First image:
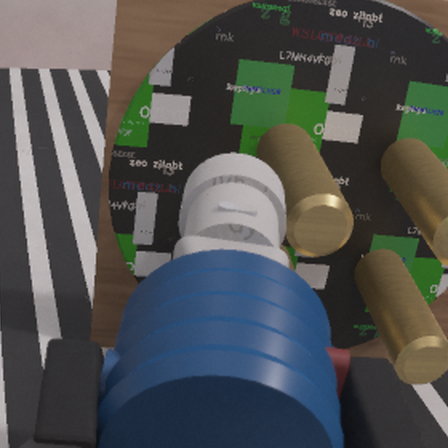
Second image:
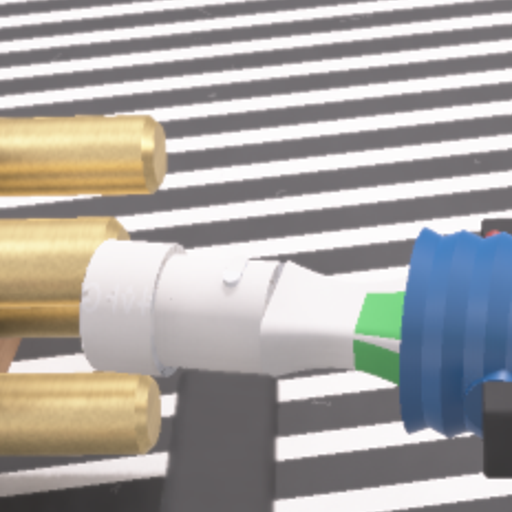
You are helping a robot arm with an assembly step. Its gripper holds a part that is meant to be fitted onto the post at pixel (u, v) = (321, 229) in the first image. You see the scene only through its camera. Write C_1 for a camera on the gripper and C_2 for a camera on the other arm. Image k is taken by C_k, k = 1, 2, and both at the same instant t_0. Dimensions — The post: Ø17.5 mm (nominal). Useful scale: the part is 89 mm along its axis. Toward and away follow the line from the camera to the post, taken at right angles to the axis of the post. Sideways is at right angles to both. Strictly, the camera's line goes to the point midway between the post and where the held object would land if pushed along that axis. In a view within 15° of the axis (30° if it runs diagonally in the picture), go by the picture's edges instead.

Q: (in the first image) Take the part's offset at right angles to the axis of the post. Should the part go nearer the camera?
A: No

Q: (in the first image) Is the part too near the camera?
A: Yes

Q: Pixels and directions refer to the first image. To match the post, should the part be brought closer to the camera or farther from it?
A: Farther

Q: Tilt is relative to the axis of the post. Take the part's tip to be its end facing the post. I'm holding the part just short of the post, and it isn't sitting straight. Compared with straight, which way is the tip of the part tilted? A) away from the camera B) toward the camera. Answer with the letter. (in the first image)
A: A

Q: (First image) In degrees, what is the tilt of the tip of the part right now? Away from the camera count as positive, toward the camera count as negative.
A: +3.1°

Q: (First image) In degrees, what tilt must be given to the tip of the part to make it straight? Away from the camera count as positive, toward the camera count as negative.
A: -3.1°

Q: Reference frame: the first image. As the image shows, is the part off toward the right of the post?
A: No

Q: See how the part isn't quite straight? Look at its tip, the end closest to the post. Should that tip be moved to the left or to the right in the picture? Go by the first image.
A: Left

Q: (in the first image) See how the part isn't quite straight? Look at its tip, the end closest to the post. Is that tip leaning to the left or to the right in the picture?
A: Right

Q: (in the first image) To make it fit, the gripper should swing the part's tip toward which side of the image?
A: Left
